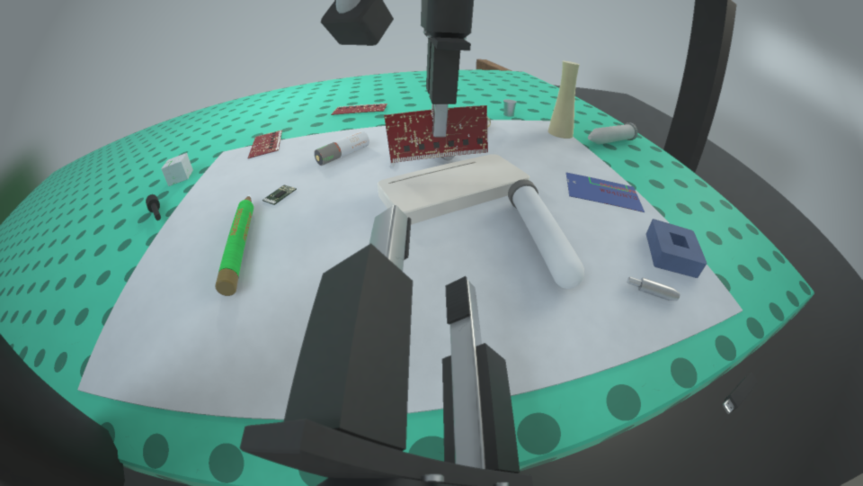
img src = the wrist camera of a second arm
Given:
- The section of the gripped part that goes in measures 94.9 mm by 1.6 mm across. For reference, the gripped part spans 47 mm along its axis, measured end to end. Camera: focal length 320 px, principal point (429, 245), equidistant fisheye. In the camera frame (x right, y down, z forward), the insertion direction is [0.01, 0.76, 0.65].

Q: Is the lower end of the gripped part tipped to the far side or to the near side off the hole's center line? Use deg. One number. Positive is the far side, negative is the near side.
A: -5
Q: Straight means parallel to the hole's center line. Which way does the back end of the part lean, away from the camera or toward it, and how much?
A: Away from the camera, 5 degrees.
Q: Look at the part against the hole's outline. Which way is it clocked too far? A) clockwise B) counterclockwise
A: A
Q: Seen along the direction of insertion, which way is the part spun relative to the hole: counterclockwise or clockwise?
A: It's spun clockwise.
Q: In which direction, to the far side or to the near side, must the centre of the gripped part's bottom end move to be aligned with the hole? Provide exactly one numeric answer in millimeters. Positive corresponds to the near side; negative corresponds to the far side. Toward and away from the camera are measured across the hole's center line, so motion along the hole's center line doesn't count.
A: 3.1
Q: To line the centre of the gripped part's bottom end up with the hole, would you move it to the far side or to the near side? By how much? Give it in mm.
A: Near side, 3.1 mm
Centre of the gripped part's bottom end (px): (439, 156)
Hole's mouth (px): (434, 171)
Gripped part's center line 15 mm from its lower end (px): (438, 142)
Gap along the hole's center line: 14.2 mm
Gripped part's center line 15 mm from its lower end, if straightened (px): (439, 142)
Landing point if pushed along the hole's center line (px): (439, 170)
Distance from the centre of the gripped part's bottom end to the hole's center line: 6.0 mm
